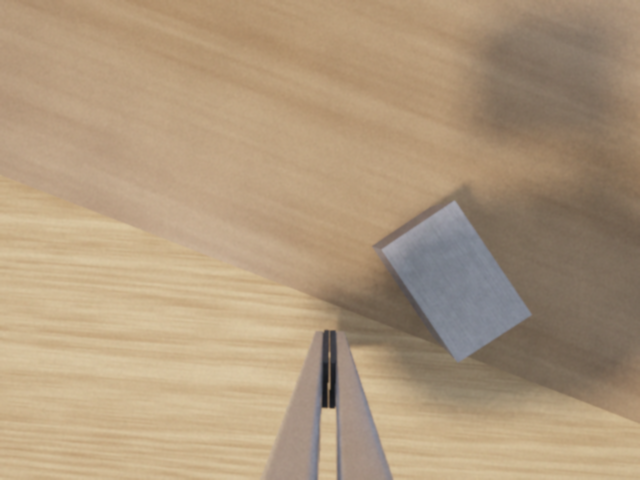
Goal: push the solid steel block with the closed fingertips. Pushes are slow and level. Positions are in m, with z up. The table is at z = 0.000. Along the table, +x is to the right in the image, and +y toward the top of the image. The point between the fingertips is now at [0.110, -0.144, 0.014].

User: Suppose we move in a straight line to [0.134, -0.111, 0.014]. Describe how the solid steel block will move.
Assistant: It slides, and turns clockwise by about 30° (seen from above).

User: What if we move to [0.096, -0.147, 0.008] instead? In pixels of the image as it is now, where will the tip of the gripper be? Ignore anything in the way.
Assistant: [291, 352]

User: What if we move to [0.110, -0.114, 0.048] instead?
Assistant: [328, 277]

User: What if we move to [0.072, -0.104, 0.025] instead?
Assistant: [210, 234]
